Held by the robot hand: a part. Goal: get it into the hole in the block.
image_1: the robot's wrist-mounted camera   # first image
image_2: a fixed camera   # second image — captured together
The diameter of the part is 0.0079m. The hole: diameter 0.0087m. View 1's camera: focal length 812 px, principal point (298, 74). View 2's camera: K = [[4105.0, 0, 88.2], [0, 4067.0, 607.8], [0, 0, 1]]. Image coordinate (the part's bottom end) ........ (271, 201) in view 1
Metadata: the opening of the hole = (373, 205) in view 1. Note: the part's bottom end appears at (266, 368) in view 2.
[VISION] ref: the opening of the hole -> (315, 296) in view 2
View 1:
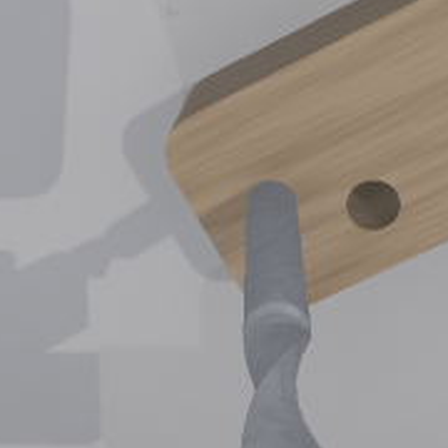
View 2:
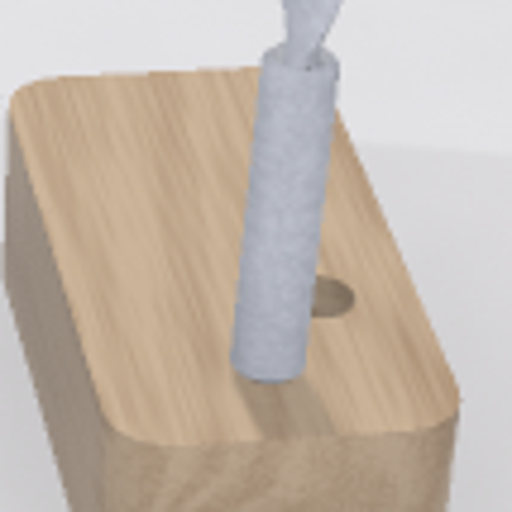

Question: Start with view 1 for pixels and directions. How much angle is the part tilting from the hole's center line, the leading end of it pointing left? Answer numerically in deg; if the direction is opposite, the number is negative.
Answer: 3
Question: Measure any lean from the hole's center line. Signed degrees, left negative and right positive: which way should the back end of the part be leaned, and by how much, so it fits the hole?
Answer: -3°
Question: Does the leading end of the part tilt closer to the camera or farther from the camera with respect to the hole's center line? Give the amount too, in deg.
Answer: Closer, 1°
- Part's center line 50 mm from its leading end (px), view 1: (281, 414)
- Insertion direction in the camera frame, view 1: [0.00, -0.26, 0.97]
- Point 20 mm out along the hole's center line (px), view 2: (329, 137)
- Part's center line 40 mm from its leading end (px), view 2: (304, 24)
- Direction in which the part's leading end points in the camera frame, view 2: [-0.07, 0.82, 0.57]
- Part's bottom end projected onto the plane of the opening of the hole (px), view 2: (266, 373)
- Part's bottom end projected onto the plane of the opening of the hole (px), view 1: (271, 200)
